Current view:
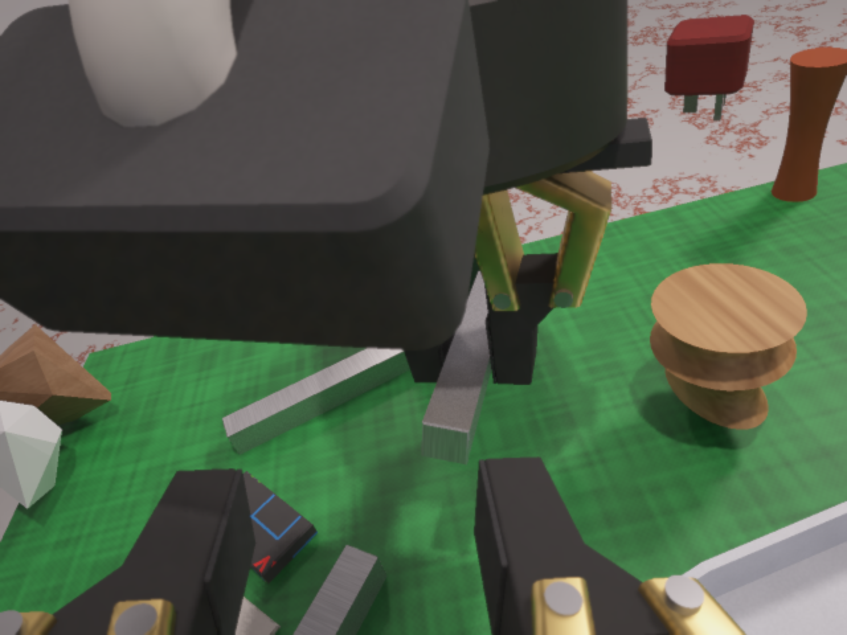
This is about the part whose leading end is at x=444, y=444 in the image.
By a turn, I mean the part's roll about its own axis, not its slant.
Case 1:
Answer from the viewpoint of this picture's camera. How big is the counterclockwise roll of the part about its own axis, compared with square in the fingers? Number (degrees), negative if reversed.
-11
